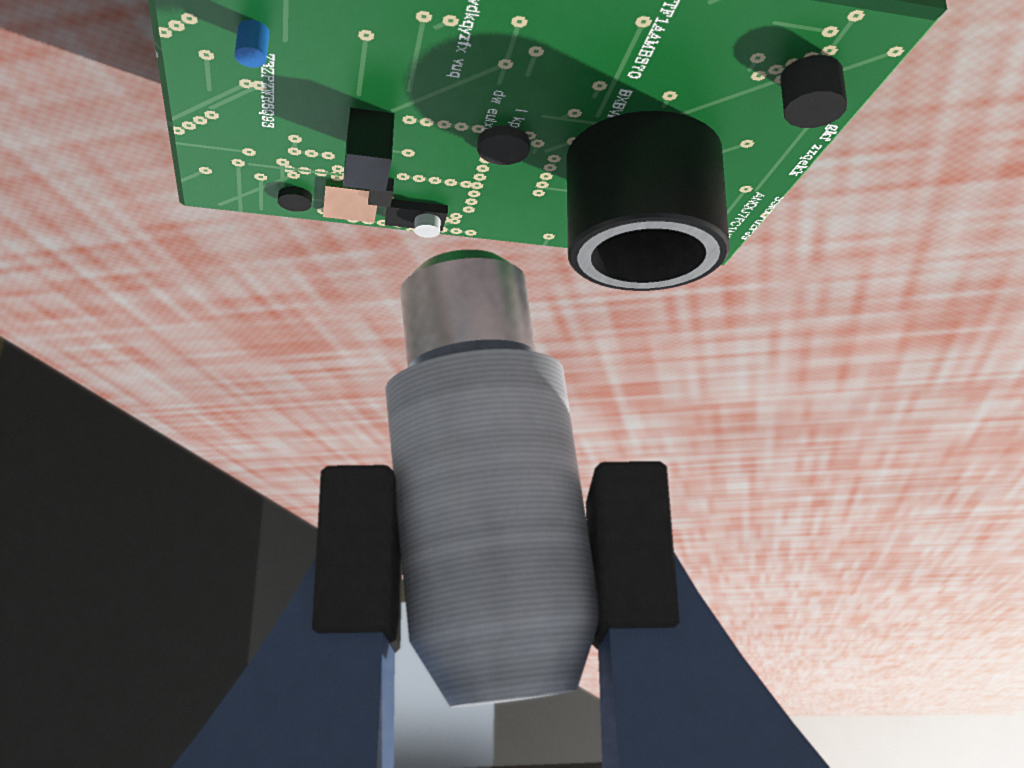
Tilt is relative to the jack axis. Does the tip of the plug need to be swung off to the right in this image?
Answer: Yes.
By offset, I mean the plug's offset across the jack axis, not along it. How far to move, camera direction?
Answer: 12.3 mm away from the camera.
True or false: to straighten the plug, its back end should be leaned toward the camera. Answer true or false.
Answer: true
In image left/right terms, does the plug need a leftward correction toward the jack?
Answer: No
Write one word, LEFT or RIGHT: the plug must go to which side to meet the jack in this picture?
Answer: RIGHT
